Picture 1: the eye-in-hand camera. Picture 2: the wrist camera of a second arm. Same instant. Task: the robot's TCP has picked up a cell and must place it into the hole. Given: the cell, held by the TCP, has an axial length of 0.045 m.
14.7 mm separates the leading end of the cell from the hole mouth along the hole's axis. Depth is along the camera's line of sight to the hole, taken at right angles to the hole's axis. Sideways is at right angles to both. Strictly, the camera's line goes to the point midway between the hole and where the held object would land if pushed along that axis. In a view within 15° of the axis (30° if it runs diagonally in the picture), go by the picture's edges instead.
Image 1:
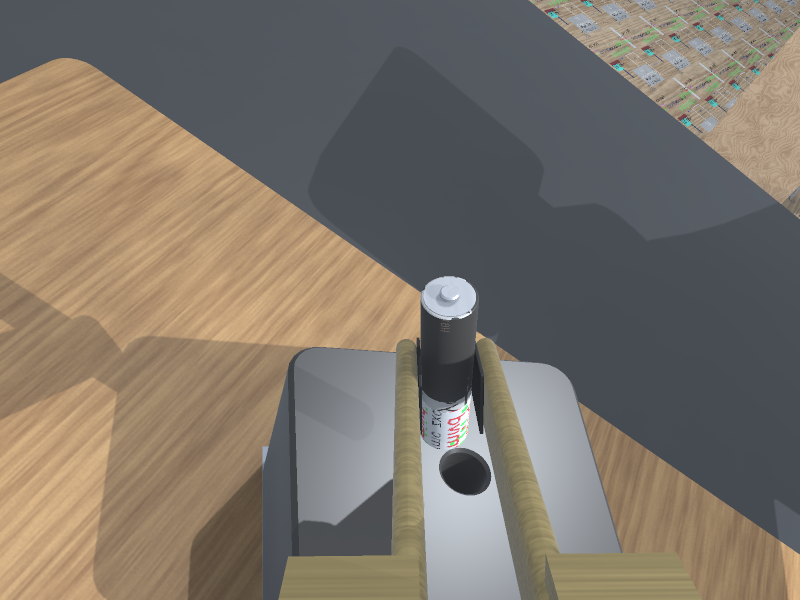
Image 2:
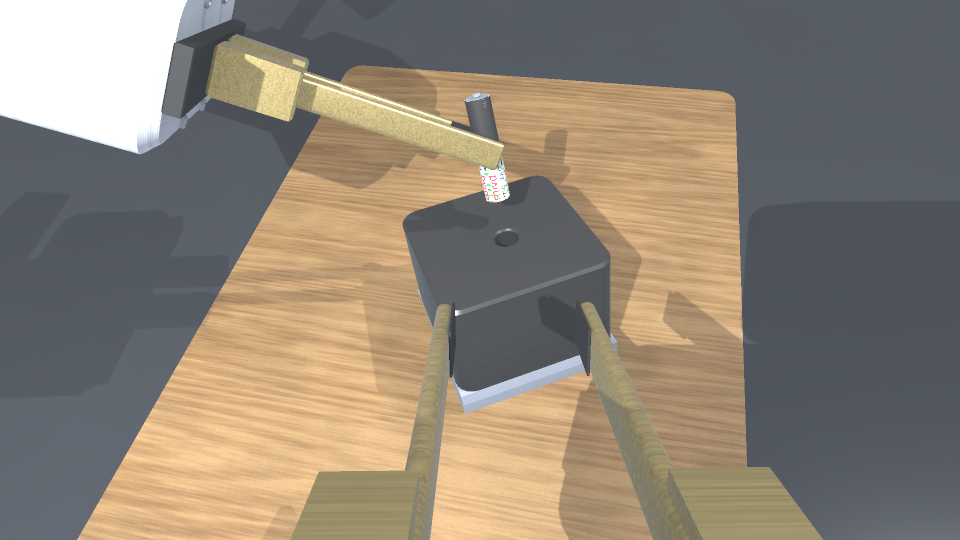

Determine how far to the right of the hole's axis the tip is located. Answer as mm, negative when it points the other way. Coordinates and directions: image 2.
-1.4
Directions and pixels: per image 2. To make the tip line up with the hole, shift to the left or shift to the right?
right
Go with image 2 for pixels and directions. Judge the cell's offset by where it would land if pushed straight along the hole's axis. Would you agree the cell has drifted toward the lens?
No
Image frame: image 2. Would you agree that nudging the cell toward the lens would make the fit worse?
No
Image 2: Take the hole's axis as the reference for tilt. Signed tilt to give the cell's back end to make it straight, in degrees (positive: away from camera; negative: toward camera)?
-14°
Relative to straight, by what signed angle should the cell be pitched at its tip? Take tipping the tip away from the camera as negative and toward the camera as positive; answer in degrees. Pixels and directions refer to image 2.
-14°
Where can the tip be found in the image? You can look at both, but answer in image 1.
(443, 429)
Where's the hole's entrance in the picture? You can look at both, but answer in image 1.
(465, 471)
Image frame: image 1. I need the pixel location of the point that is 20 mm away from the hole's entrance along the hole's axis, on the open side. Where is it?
(492, 423)
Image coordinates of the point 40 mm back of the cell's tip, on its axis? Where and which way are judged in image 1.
(449, 310)
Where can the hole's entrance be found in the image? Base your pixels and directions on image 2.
(506, 237)
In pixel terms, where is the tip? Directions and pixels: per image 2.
(498, 198)
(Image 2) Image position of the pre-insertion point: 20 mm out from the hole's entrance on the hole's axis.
(501, 199)
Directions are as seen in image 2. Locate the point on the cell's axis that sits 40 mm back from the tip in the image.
(479, 106)
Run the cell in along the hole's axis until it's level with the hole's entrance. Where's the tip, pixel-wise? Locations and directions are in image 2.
(501, 225)
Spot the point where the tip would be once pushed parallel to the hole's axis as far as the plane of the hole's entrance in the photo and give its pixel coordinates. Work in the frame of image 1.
(426, 465)
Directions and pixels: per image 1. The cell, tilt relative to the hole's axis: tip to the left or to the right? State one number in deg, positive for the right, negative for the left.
13
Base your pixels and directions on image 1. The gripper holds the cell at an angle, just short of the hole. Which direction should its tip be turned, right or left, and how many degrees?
Left, 13 degrees
